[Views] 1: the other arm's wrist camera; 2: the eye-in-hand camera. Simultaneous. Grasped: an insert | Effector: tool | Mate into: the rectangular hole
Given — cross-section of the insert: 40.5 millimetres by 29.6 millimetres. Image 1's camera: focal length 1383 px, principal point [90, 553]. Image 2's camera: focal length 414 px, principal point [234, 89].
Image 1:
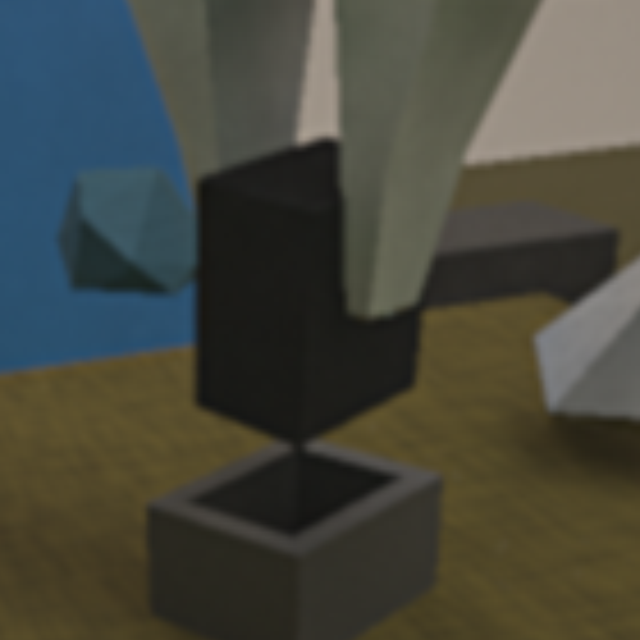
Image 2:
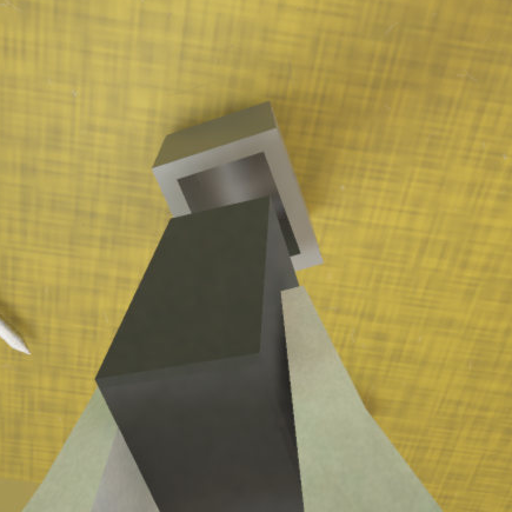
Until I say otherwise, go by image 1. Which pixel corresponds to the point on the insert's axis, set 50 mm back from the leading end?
[319, 175]
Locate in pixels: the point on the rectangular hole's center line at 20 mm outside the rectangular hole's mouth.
[296, 405]
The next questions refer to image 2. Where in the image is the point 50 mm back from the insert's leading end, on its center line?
[213, 454]
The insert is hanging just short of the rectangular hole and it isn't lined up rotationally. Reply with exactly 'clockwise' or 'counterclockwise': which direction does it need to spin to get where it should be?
counterclockwise
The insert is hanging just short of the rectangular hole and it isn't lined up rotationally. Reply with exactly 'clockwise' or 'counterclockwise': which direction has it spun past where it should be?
clockwise
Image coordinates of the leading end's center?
[241, 265]
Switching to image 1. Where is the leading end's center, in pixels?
[304, 399]
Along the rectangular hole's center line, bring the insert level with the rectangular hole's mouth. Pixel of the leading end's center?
[303, 486]
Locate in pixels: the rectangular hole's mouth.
[295, 489]
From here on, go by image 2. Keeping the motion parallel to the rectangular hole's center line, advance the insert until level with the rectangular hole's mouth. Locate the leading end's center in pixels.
[240, 223]
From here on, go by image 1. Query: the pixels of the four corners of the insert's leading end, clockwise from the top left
[199, 408], [310, 356], [408, 391], [298, 449]
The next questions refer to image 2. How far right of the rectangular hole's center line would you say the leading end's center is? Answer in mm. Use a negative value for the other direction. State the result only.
+0.1
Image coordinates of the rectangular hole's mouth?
[240, 217]
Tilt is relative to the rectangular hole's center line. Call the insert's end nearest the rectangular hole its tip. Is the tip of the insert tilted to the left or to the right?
The tip is tilted to the right.
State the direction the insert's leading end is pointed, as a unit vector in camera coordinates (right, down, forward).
[0.11, -0.26, 0.96]
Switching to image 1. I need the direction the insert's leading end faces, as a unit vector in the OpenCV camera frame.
[0.02, 0.85, 0.53]
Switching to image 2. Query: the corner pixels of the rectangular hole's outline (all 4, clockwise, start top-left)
[176, 179], [263, 151], [301, 253], [219, 277]
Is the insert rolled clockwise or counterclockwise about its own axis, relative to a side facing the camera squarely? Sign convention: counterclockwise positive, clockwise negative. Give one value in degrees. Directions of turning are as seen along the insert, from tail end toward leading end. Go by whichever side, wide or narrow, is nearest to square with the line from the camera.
+25
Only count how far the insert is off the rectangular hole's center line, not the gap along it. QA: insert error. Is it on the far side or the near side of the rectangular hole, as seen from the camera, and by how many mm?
Far side, 2.3 mm
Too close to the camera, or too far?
Too far.
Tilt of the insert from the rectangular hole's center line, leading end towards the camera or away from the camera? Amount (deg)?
away, 1 degree
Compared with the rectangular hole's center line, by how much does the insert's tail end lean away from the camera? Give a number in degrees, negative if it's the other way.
-1
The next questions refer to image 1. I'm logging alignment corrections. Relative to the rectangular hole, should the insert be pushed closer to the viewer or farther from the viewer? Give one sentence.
It should be pushed closer to the viewer.
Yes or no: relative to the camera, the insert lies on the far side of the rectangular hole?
Yes
